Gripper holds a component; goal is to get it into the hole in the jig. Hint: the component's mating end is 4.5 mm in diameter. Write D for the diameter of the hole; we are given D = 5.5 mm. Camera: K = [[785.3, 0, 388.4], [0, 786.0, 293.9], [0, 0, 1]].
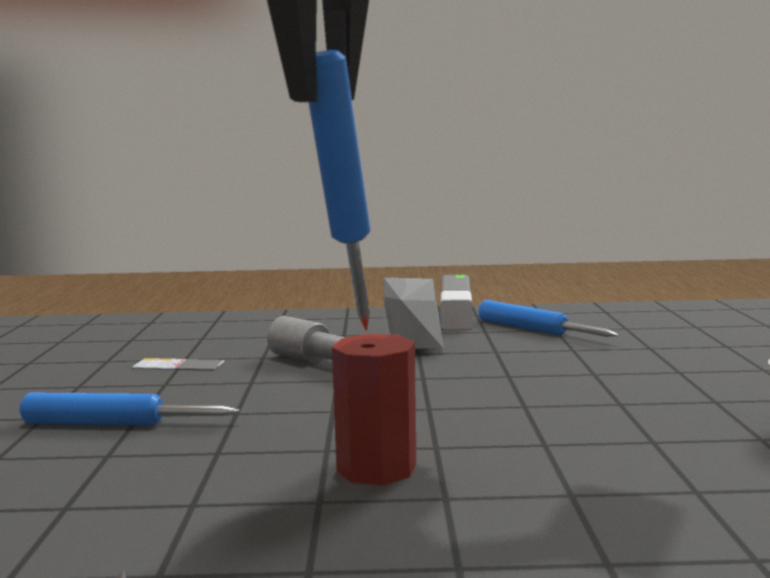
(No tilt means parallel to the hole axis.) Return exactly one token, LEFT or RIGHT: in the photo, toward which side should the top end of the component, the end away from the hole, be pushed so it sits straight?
RIGHT
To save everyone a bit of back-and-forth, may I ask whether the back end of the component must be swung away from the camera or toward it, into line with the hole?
Away
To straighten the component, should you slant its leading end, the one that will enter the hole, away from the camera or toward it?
toward
